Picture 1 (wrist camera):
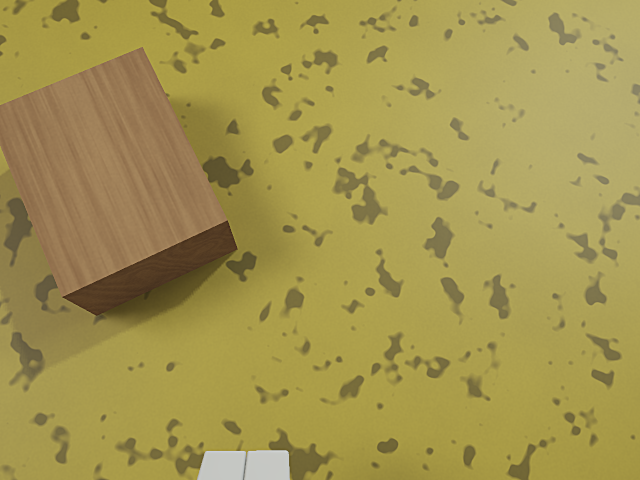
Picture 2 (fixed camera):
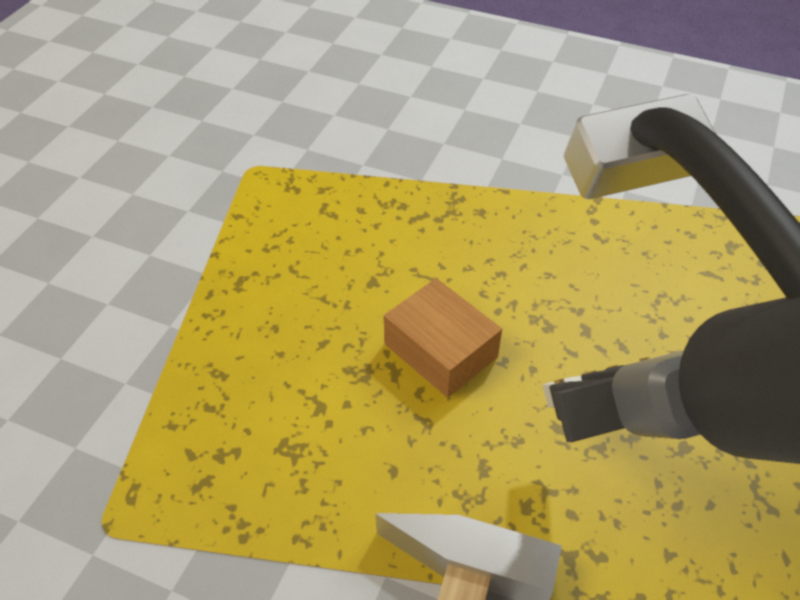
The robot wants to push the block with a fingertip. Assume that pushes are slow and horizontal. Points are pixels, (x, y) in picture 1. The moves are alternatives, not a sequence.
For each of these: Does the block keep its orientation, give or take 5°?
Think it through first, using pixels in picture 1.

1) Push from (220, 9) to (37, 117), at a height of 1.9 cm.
Center of mass: (119, 184)
Looking along the push, its line passes 2.5 cm right of the center of mass.
Pushing on the right turns it counterclockwise.
Answer: No.

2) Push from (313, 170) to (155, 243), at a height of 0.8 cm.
Center of mass: (119, 184)
Looking along the push, its line passes 1.7 cm left of the center of mass.
Pushing on the left turns it clockwise.
Answer: No.

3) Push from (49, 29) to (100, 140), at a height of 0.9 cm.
Center of mass: (119, 184)
The line of the push goes through the center of mass.
That leaves almost no lever to turn it.
Answer: Yes.
